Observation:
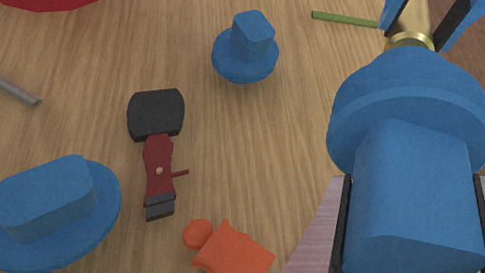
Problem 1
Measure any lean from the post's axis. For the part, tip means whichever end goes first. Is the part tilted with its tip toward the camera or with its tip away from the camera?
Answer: It's tilted 3° with its tip toward the camera.
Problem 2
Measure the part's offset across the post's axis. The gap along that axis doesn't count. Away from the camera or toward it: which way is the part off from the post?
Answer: toward
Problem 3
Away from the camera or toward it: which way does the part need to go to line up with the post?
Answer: away
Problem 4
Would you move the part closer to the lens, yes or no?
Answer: No
